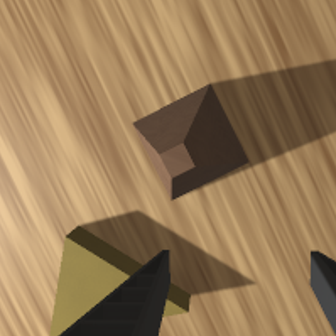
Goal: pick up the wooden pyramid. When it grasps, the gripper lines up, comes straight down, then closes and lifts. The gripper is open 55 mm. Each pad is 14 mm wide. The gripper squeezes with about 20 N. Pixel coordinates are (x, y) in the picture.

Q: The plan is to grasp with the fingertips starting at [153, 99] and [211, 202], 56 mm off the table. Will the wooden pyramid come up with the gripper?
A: Yes
